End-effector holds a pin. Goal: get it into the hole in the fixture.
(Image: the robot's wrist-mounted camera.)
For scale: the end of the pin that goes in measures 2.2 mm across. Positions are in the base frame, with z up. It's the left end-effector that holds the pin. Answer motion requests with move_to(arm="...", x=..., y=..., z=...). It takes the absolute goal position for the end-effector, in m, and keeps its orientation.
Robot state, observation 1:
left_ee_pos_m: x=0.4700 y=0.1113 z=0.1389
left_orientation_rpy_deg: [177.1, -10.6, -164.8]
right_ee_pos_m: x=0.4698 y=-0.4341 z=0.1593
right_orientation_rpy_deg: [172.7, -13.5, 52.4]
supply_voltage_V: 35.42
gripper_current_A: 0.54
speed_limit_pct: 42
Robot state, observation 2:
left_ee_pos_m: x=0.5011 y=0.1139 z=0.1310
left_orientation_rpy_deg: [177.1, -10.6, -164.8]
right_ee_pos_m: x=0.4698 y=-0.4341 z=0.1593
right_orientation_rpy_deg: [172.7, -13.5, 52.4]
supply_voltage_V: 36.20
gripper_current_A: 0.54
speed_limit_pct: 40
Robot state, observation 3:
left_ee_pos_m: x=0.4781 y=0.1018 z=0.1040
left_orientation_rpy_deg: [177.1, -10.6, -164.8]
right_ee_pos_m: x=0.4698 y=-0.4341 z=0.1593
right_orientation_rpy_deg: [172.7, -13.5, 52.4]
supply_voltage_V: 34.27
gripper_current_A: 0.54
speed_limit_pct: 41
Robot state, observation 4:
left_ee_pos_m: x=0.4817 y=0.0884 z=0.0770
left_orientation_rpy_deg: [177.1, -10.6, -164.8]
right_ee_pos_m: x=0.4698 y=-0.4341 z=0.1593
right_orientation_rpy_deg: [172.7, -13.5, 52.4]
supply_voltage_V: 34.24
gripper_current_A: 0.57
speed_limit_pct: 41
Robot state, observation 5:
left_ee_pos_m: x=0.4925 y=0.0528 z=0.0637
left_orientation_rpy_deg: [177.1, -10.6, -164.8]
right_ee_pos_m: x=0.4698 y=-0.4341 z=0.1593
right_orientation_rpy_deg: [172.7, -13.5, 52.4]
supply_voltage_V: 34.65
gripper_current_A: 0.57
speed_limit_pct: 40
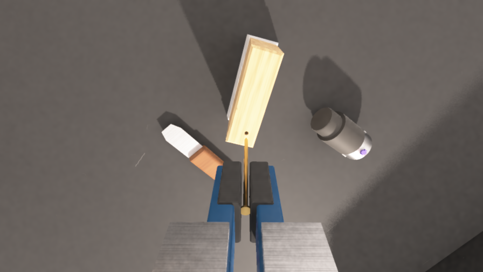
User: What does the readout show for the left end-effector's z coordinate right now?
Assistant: 0.0637 m

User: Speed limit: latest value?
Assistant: 40%
